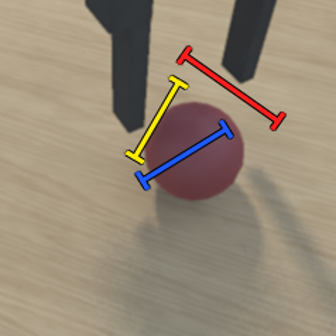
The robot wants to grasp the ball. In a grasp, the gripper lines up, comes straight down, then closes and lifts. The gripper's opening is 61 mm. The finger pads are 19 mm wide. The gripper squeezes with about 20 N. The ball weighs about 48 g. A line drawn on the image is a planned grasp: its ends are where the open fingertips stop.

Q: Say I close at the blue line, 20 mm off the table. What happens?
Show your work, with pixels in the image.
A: Open fingertips: (142, 180) and (226, 129)
Way in: clear.
The fingers overlap it by 34 mm from their tips.
Width at the pads: 53 mm
Once gripped, the pads press on it head-on.
Weight: about 48 g
Center of mass: (193, 150), 4 mm horizontally from the middle of where it's gripped
The pads can hold that.
Answer: It's held firmly, and lifts cleanly.
